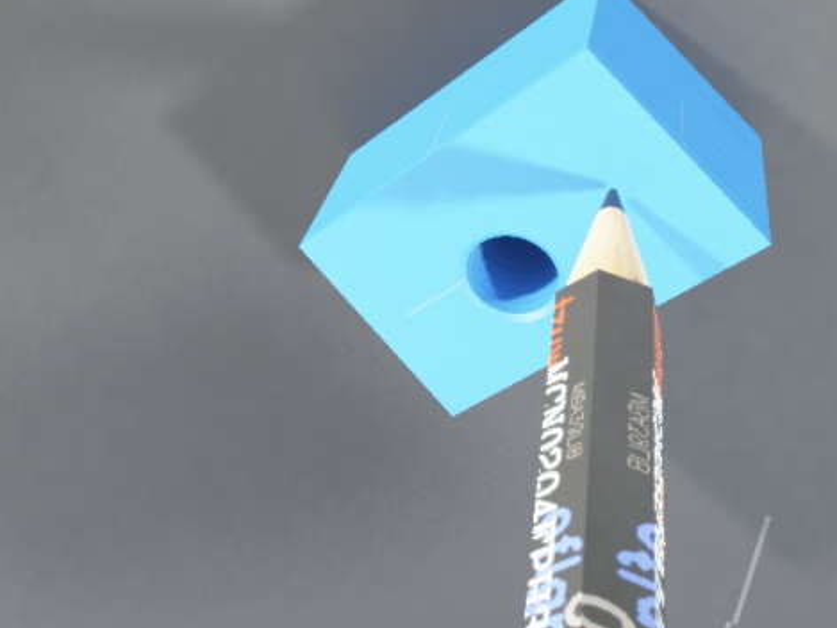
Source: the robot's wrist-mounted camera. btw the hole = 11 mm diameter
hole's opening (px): [510, 278]
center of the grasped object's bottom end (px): [612, 192]
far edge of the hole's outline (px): [503, 315]
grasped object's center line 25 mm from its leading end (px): [607, 326]
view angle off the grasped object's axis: 33°
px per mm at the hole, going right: 8.7
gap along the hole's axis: 1.3 mm
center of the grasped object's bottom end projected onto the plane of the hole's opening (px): [613, 187]
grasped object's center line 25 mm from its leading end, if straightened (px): [599, 298]

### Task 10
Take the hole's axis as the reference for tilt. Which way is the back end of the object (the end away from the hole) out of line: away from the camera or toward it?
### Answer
Away from the camera

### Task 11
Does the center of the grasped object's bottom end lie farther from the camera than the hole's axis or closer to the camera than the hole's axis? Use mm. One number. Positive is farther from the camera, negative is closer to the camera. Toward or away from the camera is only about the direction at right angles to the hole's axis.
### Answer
-15.2

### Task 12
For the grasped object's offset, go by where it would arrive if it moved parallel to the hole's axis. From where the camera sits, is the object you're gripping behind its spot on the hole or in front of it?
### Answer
In front

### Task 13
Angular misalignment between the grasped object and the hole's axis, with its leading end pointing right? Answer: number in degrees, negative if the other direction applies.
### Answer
-3

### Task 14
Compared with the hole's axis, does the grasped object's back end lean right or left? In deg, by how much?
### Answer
3° right
